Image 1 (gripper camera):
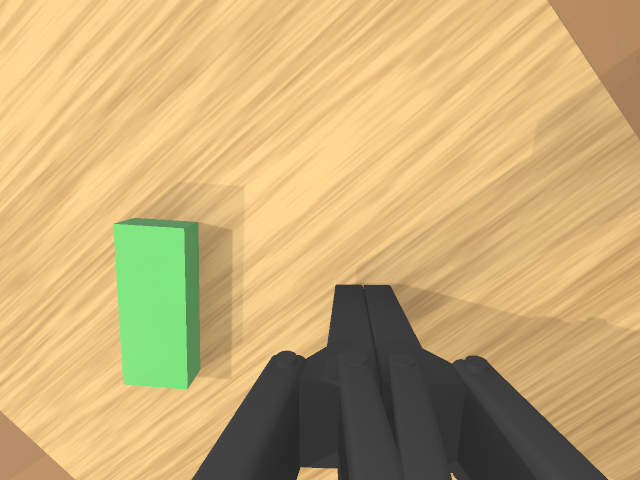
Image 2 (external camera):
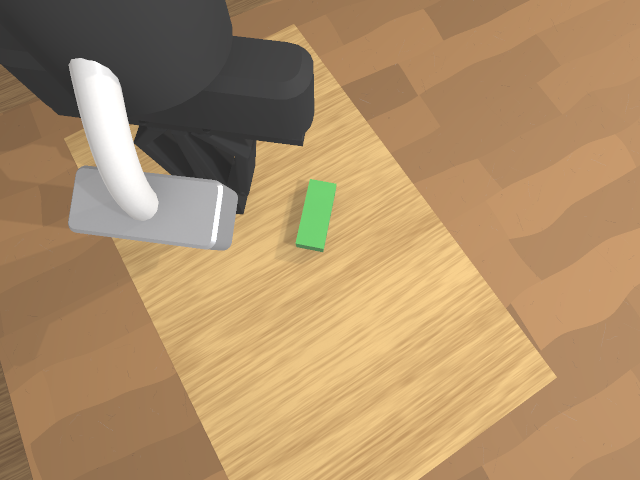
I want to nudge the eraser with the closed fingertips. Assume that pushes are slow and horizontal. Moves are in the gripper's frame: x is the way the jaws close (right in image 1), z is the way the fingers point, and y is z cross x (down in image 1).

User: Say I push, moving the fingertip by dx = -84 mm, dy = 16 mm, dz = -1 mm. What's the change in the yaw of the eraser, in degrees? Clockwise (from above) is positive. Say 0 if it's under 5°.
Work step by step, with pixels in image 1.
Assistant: The push goes from [362, 314] to [136, 349].
In image 1, it goes mostly left.
The center of mass is at [160, 303].
The push's line passes below the center of mass.
Pushing left, below the center of mass, turns it clockwise.
Answer: 48
